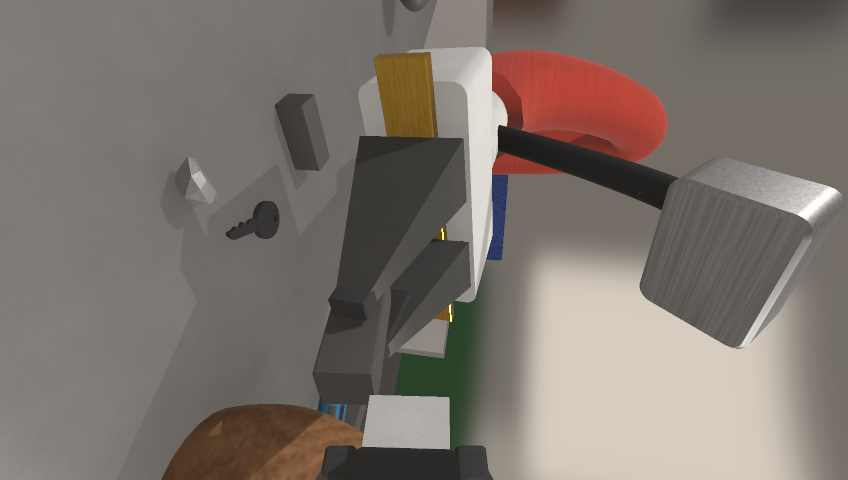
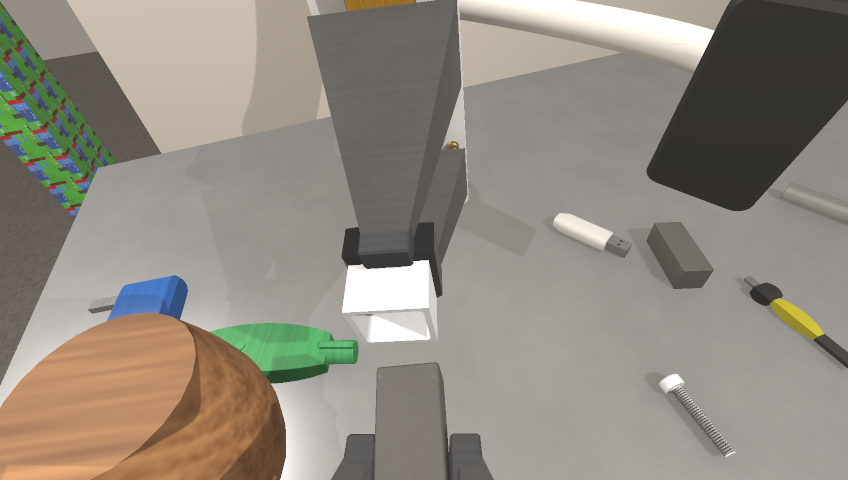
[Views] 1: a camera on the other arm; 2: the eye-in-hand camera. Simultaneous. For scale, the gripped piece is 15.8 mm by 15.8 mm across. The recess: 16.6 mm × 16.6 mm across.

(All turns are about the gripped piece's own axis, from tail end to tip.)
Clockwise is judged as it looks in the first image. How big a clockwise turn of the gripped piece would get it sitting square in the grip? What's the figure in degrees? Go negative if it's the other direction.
-6

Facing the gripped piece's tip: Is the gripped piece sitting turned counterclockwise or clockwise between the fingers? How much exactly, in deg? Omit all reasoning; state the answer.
6 deg clockwise

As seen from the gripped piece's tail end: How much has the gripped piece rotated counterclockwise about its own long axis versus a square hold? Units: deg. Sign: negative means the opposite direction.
6
